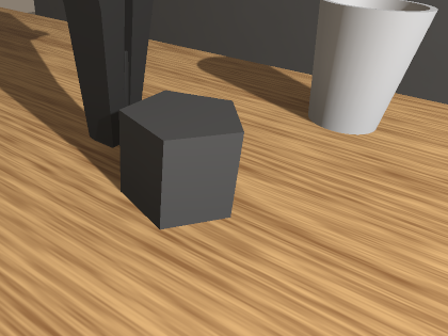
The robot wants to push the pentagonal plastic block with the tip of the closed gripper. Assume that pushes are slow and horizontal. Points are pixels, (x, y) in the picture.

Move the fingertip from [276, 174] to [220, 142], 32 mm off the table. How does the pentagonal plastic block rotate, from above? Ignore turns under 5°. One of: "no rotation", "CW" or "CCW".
CCW
